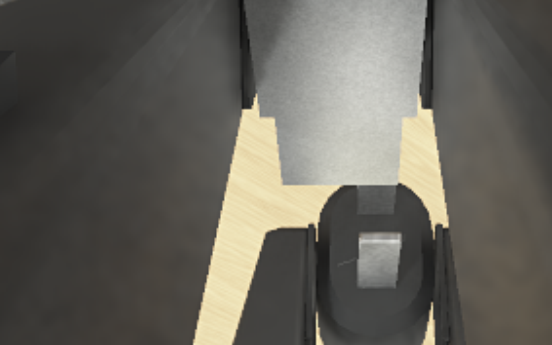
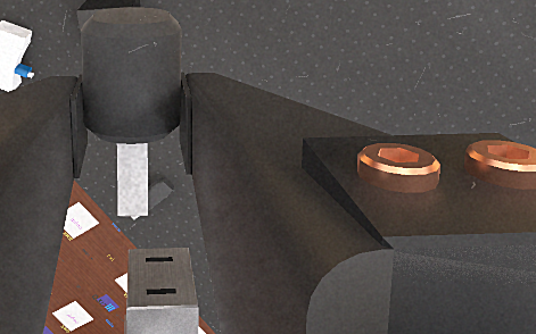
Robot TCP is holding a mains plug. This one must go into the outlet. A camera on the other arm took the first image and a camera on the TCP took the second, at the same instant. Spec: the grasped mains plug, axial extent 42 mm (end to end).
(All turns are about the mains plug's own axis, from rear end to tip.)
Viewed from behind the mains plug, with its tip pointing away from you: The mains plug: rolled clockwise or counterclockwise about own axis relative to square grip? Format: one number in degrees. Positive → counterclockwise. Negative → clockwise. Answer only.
0
